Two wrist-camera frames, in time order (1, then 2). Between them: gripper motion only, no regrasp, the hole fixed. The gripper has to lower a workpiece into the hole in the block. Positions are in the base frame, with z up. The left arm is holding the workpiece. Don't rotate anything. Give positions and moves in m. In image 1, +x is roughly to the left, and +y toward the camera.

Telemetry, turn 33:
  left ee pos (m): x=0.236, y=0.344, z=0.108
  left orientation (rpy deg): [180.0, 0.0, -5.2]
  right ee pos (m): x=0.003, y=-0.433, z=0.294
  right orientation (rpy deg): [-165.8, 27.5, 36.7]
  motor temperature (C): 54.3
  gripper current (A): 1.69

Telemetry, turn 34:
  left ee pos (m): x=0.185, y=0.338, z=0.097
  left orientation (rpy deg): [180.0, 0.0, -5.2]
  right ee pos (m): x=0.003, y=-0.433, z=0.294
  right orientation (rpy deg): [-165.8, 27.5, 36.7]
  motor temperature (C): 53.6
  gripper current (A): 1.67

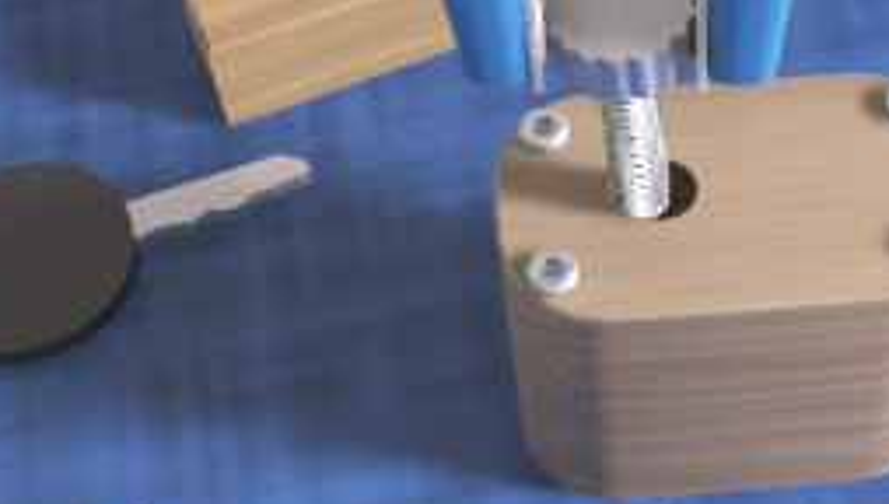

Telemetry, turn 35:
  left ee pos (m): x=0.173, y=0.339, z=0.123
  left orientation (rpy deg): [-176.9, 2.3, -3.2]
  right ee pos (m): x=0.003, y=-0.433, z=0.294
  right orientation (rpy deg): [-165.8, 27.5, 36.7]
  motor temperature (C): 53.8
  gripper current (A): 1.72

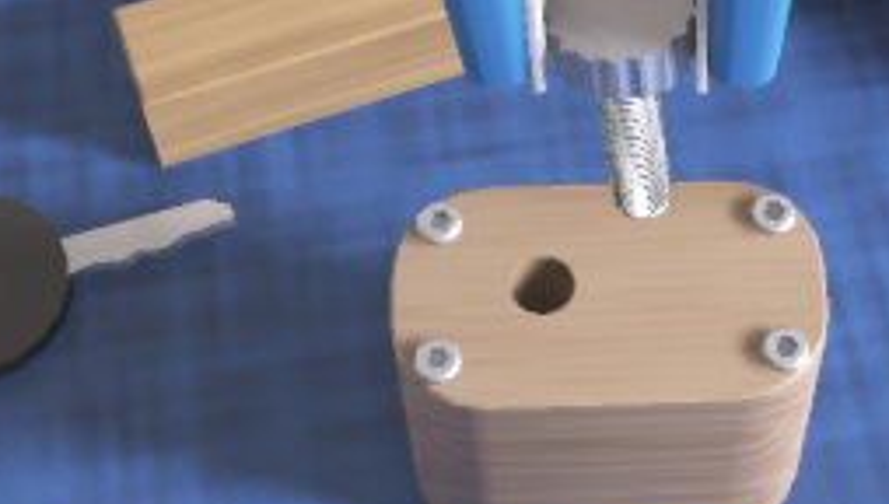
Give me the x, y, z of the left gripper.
x=0.173, y=0.339, z=0.123

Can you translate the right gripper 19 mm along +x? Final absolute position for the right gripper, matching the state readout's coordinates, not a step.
x=0.022, y=-0.433, z=0.294

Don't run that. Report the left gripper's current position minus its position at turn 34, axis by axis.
x=-0.012, y=0.001, z=0.026
